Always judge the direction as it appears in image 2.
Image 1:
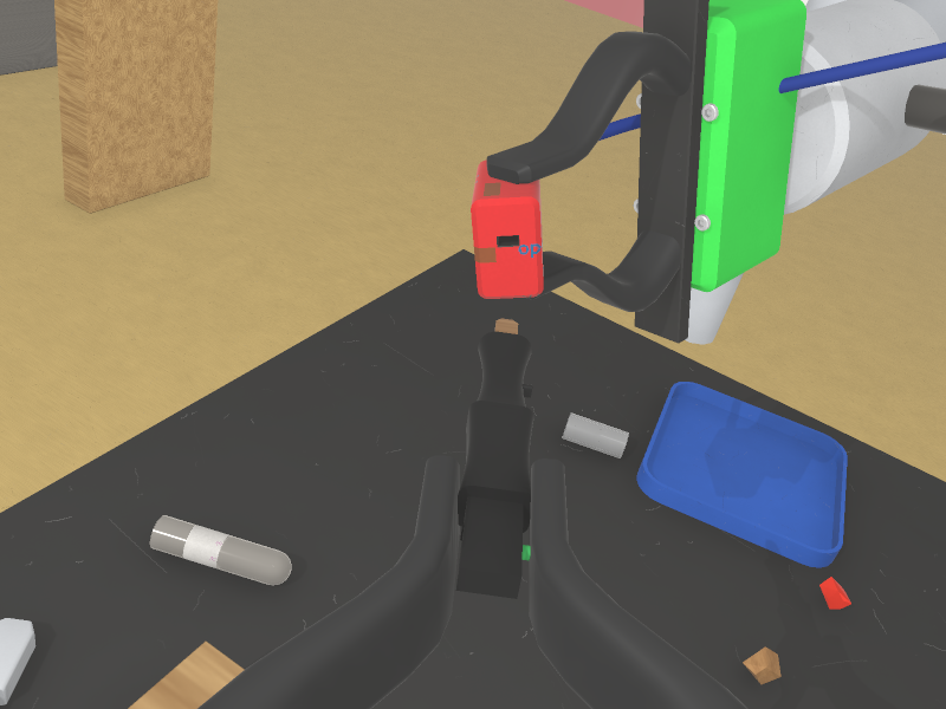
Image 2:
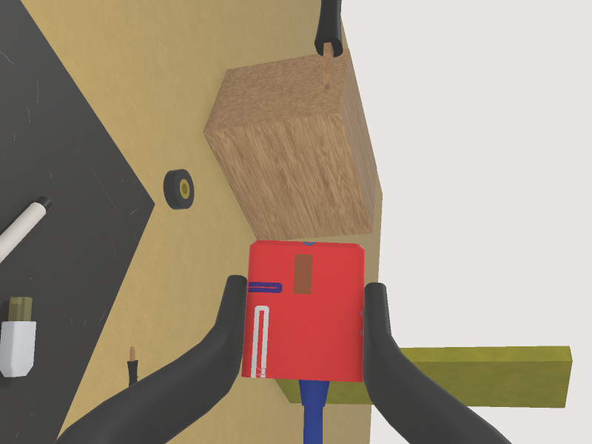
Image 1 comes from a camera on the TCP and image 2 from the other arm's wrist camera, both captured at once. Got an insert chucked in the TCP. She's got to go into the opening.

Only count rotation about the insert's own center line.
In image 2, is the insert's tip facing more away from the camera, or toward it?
Toward
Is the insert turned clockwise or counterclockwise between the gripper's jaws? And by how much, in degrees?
Counterclockwise, 7 deg
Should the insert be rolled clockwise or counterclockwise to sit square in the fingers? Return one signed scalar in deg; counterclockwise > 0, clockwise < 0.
-7
